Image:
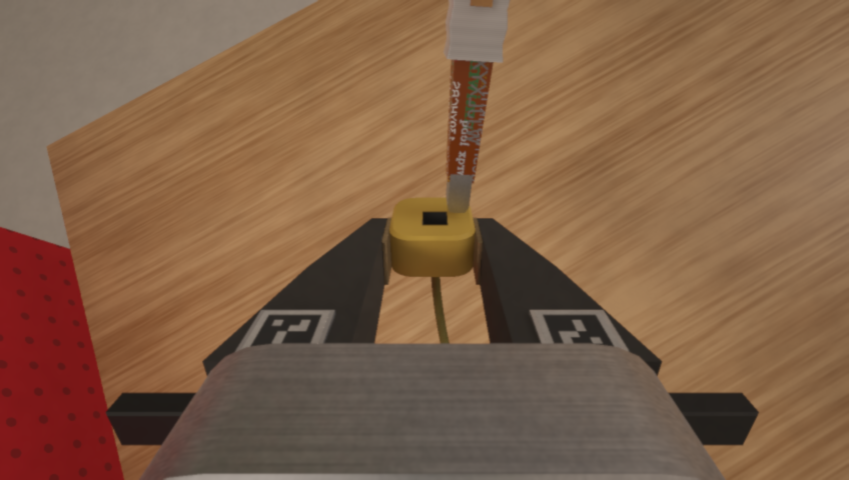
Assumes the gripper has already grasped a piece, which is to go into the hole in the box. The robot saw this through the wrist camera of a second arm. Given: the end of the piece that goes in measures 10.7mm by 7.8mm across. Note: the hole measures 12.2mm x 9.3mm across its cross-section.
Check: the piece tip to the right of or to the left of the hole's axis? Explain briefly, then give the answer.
Leading end at (456,208), hole at (434,218)
Gap along the axis ≈ 2.4 mm
Pushed straight in, it lands at (456,214)
Its miss has a component of 21.2 px right
Scale that way ≈ 2.68 px/mm
Offset = 21.2 / 2.68 = 7.9 mm
Answer: Right

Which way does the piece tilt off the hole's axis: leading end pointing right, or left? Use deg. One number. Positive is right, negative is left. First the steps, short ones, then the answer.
Leading end at (456,208)
50 mm back along its center line: (470,63)
If it were straight, that would be at (460,63)
The difference has a component of 10.0 px right
At about 3.19 px/mm, that's 10.0 / 3.19 = 3.1 mm
Its tail end leans asin(3.1 / 50) = 4° that way, so its leading end points left
Answer: -4

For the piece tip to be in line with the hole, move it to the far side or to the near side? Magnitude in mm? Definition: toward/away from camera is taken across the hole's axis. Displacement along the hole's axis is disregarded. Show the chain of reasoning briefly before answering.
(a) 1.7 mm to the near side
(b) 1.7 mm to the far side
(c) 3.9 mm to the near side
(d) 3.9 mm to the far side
Leading end at (456,208), hole at (434,218)
Gap along the axis ≈ 2.4 mm
Pushed straight in, it lands at (456,214)
Its miss has a component of 4.5 px to the far side
Scale that way ≈ 1.14 px/mm
Offset = 4.5 / 1.14 = 3.9 mm
Answer: c
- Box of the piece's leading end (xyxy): [448, 203, 464, 213]
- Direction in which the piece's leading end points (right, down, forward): [-0.06, 0.86, 0.51]
